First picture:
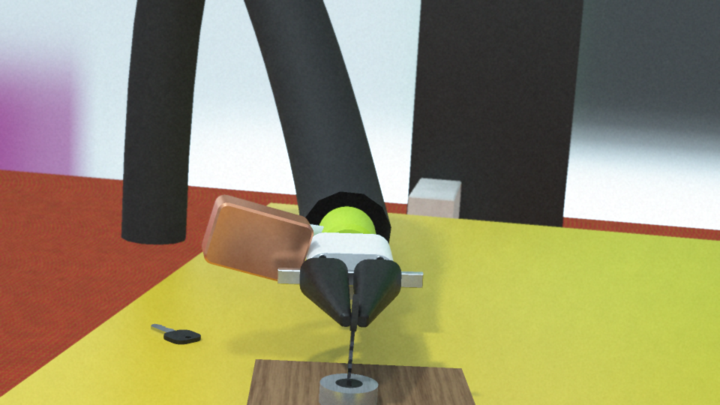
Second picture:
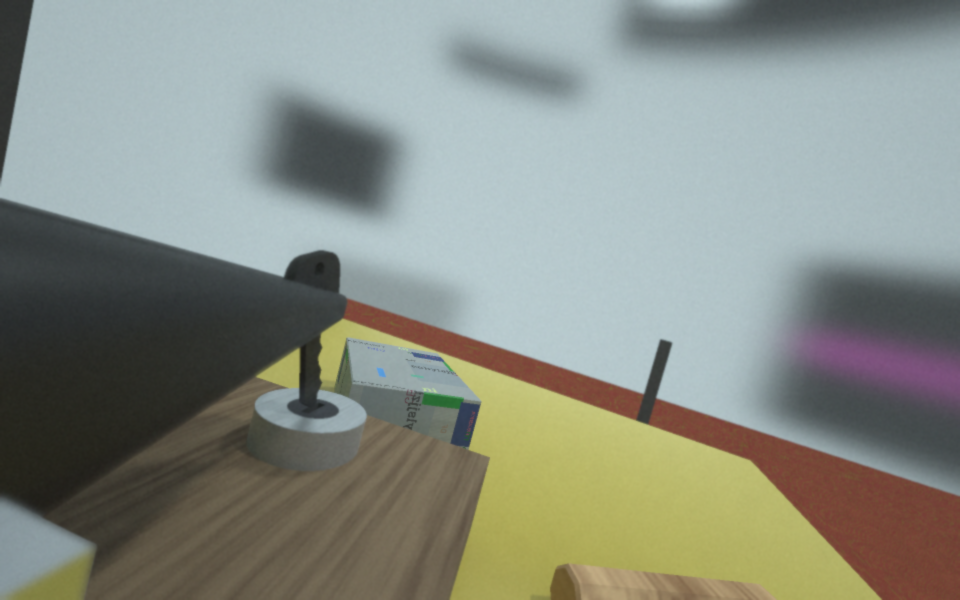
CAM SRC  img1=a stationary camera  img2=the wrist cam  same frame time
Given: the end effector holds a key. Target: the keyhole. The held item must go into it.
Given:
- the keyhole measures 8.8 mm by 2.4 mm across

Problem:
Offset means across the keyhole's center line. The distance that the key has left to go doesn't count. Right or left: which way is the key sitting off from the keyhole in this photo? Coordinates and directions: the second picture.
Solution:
left
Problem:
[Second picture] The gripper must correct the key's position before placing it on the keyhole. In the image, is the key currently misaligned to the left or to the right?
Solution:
To the left
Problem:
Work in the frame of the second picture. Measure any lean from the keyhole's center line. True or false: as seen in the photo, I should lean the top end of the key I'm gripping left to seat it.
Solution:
False
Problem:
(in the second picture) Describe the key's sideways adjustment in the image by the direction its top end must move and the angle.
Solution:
Right, 10°
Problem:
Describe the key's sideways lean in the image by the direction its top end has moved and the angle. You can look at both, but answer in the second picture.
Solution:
Left, 10°
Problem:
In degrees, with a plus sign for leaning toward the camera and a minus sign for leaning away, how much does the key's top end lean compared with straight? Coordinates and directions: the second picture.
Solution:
+13°
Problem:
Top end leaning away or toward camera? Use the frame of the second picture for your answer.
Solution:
toward
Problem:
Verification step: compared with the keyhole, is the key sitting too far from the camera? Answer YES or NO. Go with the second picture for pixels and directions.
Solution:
NO
